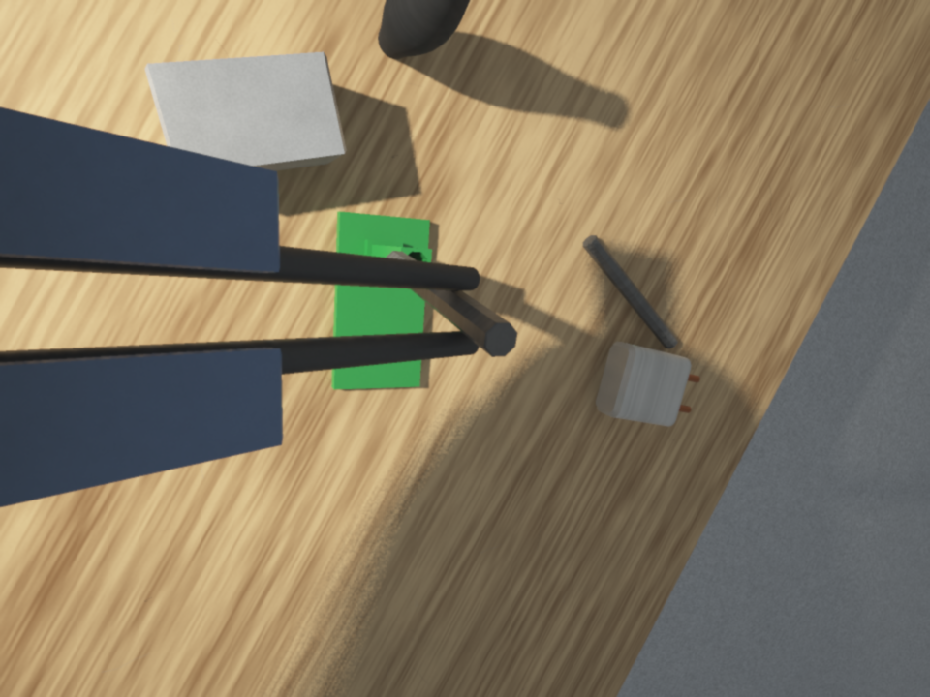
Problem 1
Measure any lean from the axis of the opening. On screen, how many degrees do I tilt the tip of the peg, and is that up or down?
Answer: 9°, down

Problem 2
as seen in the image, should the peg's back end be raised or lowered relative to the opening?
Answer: it should be raised.

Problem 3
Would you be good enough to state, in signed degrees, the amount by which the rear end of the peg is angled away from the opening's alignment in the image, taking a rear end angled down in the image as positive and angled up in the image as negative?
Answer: +9°

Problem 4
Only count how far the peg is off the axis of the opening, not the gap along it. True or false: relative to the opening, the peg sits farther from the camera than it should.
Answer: False

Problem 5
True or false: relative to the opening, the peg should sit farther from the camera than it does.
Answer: True

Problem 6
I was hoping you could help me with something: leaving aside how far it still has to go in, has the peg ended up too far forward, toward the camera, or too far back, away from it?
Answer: forward
